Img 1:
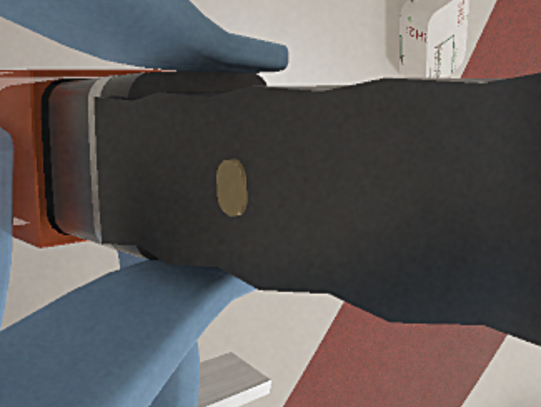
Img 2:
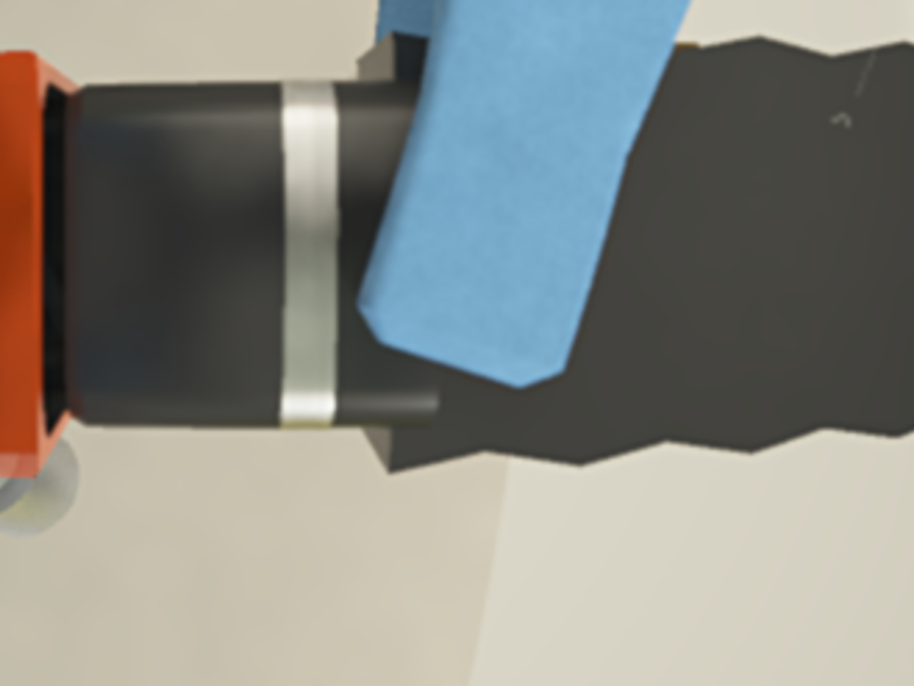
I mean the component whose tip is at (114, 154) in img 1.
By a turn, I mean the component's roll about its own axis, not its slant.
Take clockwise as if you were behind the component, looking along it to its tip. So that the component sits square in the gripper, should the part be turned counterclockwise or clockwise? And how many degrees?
2° clockwise
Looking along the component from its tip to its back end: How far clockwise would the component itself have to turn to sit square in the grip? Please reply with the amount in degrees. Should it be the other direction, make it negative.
-2
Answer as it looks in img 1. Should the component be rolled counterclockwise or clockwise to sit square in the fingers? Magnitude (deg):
2° clockwise
